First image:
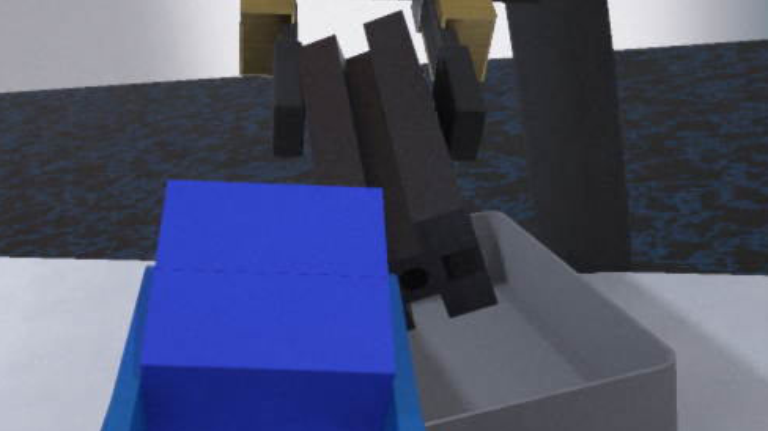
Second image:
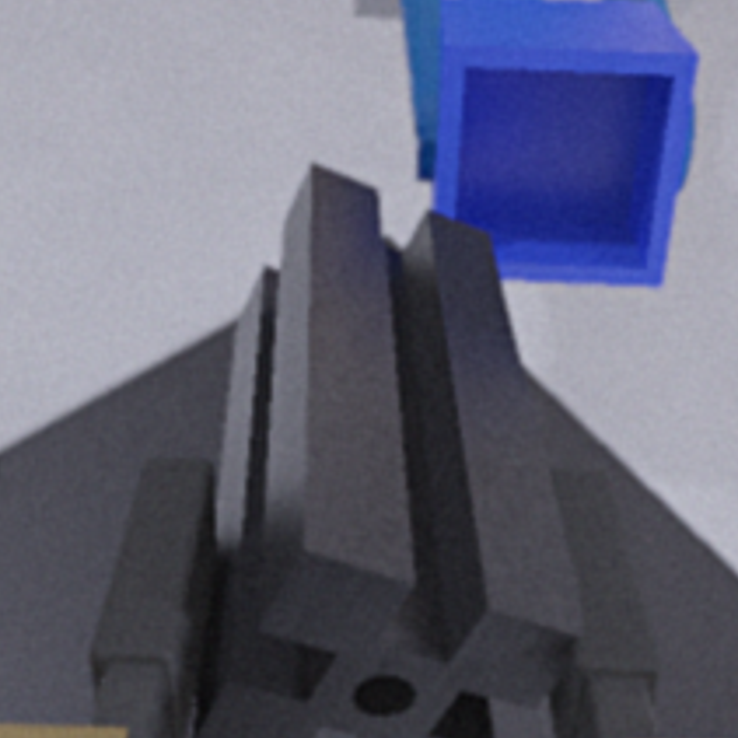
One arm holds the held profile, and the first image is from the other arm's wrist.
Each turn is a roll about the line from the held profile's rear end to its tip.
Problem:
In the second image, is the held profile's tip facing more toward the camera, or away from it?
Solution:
Away
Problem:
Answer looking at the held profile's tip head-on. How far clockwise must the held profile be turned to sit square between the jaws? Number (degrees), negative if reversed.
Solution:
23
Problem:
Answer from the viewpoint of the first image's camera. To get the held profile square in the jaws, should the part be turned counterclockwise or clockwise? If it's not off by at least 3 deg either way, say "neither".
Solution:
Clockwise
